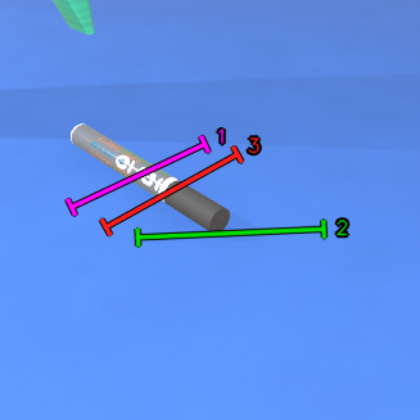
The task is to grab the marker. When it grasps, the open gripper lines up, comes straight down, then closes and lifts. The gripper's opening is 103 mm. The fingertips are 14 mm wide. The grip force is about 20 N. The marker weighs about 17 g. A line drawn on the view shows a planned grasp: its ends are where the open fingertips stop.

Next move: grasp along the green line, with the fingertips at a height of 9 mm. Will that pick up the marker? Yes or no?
No
